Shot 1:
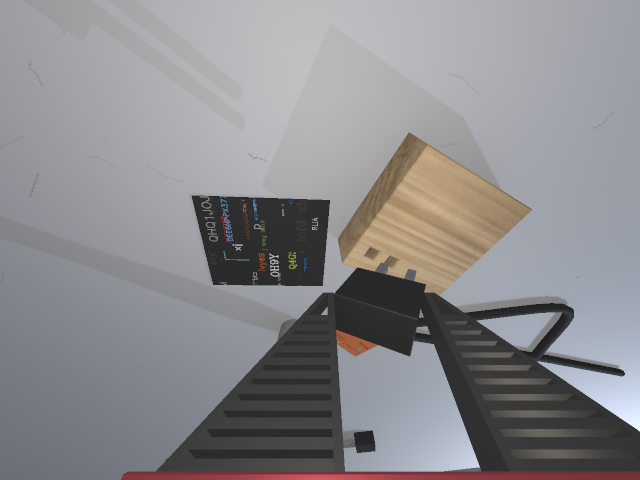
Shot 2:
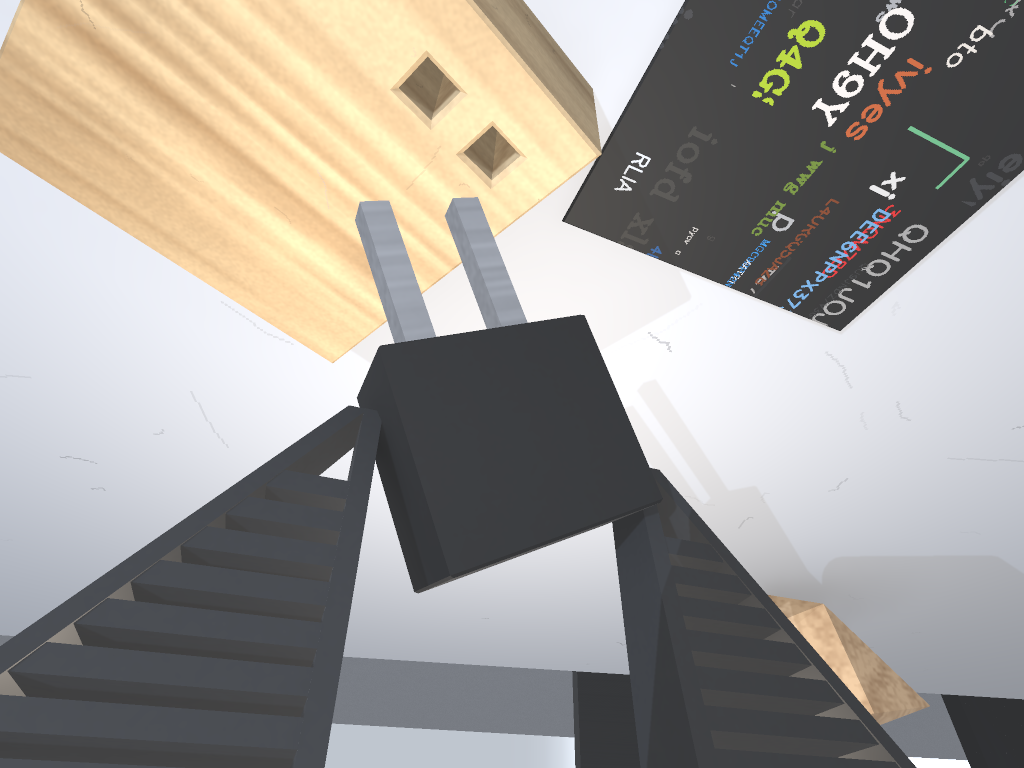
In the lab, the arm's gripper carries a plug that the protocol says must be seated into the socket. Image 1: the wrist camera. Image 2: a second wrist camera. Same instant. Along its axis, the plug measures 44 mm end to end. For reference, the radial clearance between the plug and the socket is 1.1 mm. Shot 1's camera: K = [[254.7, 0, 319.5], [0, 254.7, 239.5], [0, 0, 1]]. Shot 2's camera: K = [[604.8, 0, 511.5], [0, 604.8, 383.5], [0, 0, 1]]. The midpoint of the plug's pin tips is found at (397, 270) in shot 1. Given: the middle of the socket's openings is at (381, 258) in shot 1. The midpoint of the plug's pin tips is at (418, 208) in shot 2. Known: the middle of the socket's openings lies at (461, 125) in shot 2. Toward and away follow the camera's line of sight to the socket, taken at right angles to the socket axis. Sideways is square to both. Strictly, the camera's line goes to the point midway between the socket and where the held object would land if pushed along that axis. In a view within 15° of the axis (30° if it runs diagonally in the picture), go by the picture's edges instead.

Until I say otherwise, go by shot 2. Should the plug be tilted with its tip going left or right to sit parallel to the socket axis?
right
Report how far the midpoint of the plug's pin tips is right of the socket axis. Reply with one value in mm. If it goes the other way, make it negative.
-3.1
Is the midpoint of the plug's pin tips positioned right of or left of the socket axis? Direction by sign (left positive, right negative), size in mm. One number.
+3.1
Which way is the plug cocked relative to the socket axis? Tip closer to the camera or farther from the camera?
closer
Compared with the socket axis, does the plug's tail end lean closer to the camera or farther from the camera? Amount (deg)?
18° farther
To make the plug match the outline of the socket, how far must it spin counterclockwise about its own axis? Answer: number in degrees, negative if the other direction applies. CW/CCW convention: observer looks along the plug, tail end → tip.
-28
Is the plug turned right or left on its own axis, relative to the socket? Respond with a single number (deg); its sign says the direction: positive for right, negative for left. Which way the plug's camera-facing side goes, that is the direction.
-28
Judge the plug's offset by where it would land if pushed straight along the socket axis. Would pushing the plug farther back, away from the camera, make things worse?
Yes
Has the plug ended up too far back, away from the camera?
Yes
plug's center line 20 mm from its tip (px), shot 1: (387, 289)
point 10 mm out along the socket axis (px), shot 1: (386, 271)
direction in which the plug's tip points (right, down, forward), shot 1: [0.45, -0.27, 0.85]
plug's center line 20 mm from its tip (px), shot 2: (468, 348)
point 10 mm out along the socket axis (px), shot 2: (454, 161)
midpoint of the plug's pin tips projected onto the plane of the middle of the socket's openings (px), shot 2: (432, 151)
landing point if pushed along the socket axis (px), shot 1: (388, 250)
